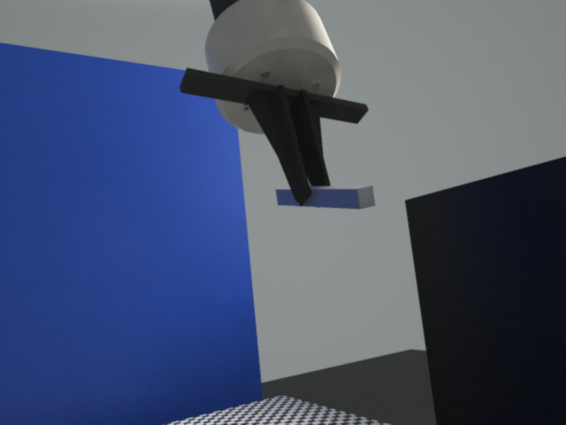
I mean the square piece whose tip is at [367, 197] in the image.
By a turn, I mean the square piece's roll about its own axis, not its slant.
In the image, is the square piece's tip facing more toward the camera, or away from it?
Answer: Toward
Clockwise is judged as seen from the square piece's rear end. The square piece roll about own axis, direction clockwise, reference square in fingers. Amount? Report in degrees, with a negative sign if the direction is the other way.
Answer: 14
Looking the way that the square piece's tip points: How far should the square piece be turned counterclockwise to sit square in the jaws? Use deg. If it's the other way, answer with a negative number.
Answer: 14
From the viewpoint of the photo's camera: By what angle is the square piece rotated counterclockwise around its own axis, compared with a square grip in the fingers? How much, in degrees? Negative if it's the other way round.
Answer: 14
